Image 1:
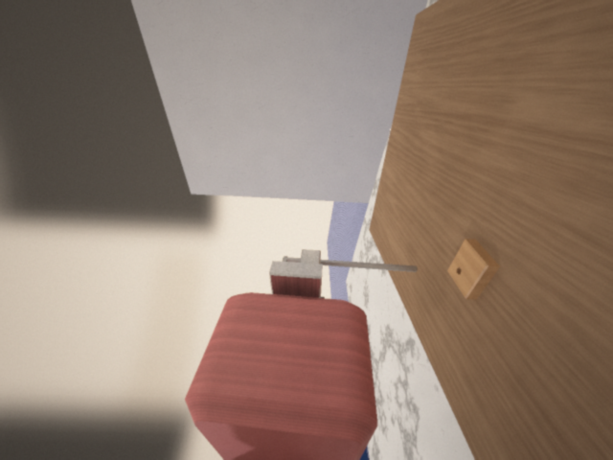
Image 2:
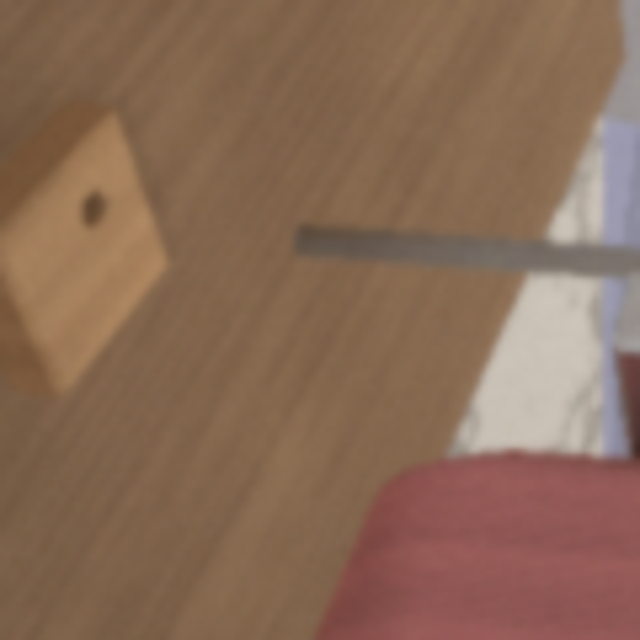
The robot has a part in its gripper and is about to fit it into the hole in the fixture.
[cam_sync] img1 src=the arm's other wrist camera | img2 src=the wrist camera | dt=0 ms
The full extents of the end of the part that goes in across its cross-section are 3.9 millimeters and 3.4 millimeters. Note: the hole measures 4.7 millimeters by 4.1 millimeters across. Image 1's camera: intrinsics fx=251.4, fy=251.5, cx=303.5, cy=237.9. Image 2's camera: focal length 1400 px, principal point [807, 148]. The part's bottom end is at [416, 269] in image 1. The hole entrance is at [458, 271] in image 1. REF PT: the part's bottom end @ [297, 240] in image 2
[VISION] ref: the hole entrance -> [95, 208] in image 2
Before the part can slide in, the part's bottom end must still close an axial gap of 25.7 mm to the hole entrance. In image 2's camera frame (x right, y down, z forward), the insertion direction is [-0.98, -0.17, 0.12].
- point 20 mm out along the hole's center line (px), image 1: [426, 269]
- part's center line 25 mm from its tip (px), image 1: [375, 266]
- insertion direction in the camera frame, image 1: [1.00, 0.05, 0.03]
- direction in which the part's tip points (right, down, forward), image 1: [0.99, 0.06, -0.08]
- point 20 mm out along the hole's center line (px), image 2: [250, 238]
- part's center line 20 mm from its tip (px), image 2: [463, 251]
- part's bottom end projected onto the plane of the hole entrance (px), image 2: [98, 202]
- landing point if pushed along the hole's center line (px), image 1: [457, 270]
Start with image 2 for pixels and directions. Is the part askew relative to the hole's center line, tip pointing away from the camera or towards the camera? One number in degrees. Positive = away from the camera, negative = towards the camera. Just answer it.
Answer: -1
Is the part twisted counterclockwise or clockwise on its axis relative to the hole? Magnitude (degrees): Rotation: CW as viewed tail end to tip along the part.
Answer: Can't tell exactly from this view: somewhere between 26° clockwise and 12° counterclockwise. I'd look again from closer, or from another side.
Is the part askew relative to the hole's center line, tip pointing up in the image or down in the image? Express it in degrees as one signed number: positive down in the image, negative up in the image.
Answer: 7
